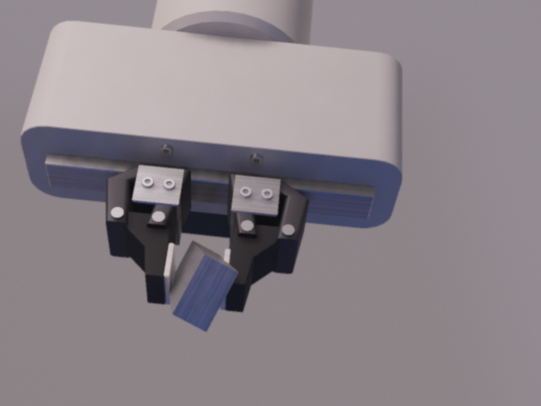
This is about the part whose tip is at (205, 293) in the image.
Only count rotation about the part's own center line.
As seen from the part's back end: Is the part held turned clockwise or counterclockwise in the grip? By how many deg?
Counterclockwise, 23°
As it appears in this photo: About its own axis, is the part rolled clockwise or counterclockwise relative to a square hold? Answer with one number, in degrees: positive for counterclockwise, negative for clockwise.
-23
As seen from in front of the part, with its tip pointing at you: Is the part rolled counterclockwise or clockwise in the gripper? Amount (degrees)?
Clockwise, 23°
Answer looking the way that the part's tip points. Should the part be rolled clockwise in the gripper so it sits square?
Yes
